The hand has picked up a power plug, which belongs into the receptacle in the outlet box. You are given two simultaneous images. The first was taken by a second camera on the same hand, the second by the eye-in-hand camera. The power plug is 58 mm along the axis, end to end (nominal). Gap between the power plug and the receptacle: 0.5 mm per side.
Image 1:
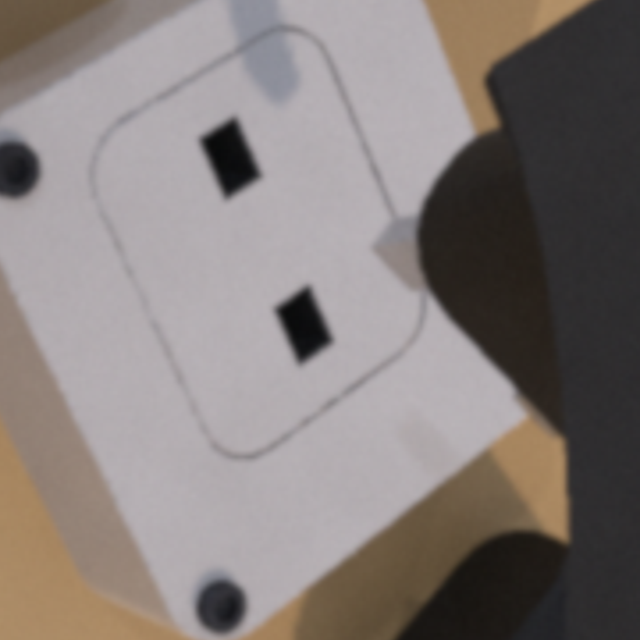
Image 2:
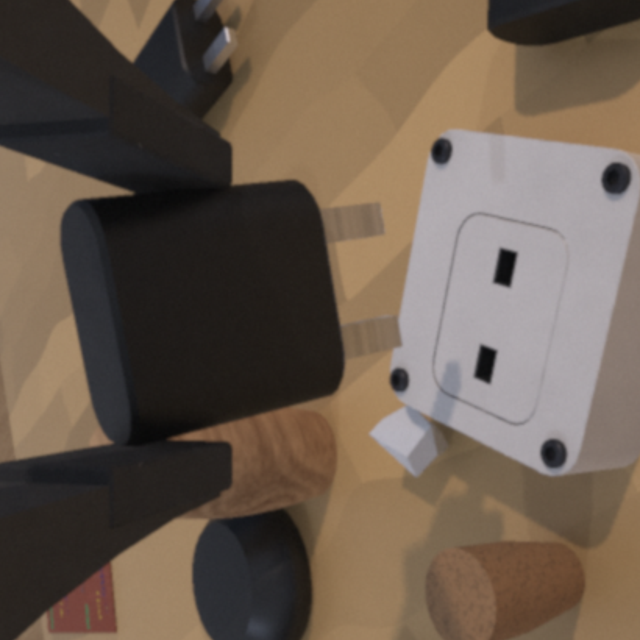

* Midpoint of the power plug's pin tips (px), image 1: (469, 330)
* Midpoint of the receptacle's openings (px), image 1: (268, 242)
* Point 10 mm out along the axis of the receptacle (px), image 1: (318, 249)
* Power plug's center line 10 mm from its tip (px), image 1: (526, 323)
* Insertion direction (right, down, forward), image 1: [-0.56, -0.06, 0.83]
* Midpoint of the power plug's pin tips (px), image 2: (387, 275)
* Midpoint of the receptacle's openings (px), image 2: (495, 316)
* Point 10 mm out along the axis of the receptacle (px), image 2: (462, 315)
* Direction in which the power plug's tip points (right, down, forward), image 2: [0.79, -0.20, 0.58]
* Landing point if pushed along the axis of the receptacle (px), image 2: (502, 284)
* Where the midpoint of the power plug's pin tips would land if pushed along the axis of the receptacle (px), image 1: (290, 299)

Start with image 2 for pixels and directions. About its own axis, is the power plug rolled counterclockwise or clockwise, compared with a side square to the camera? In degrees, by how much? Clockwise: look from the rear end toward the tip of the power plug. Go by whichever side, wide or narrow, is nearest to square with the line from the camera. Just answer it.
1.9 degrees clockwise

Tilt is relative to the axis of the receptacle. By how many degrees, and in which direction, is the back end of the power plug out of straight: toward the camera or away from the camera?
2.3°, away from the camera

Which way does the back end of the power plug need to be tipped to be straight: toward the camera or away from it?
The back end needs to be tipped toward the camera.

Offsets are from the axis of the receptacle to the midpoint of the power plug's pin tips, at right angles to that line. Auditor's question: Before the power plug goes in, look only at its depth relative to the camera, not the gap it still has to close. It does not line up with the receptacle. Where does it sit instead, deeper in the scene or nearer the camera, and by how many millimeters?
Nearer the camera, 1.6 mm

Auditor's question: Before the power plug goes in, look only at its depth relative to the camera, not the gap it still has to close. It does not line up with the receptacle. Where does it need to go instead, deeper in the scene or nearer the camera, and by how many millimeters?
Deeper in the scene, 1.6 mm

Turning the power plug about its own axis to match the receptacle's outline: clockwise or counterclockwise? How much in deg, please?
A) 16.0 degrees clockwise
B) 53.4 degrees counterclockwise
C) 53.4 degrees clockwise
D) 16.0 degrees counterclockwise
A

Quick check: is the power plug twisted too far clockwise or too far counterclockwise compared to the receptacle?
counterclockwise

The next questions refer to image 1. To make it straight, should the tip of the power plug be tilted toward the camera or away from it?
The tip should be tilted 7.2° toward the camera.

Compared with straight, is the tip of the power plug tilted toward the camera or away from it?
The tip is tilted 7.2° away from the camera.
